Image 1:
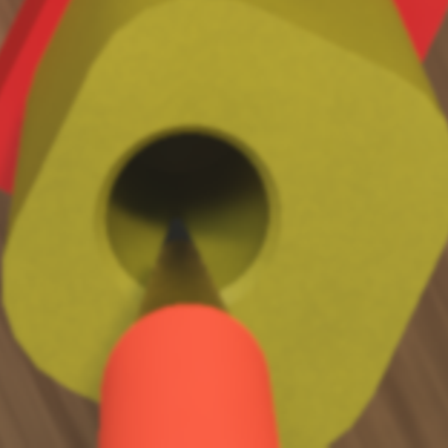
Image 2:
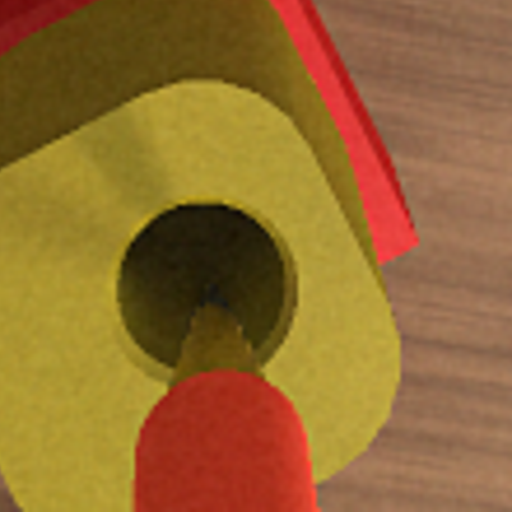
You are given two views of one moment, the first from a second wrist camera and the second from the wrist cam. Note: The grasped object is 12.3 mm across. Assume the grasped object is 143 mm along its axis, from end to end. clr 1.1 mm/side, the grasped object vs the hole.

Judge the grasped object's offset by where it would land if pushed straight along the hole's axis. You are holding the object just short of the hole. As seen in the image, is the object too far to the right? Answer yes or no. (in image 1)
No

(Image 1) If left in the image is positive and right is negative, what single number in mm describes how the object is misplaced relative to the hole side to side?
+1.0 mm
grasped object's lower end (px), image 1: (176, 225)
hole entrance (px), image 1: (188, 220)
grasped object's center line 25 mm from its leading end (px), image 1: (185, 377)
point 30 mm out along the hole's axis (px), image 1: (201, 406)
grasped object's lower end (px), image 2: (211, 290)
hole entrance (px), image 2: (201, 292)
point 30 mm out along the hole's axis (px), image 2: (211, 483)
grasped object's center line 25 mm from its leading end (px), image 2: (221, 444)
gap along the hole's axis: 1.4 mm
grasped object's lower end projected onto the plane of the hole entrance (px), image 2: (211, 283)
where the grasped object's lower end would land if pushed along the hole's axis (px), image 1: (176, 218)
